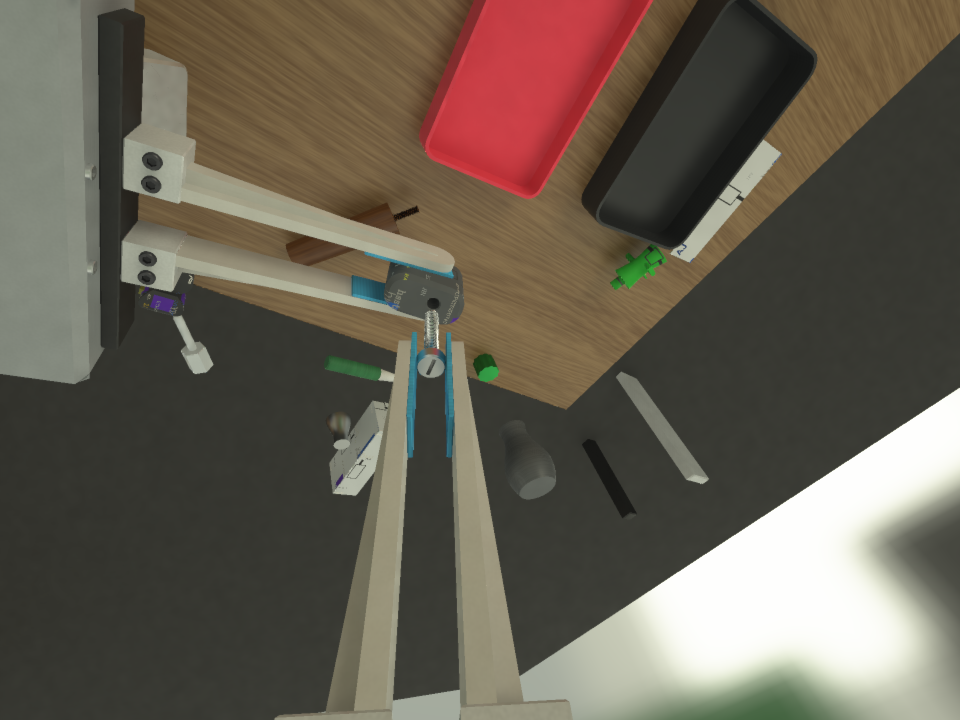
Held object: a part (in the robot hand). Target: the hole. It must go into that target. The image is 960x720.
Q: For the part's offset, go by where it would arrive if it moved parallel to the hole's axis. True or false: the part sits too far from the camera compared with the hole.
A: False

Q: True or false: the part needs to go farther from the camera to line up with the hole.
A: True

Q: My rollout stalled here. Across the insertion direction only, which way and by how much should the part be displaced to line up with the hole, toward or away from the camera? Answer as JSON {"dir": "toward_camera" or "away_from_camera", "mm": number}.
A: {"dir": "away_from_camera", "mm": 10.4}
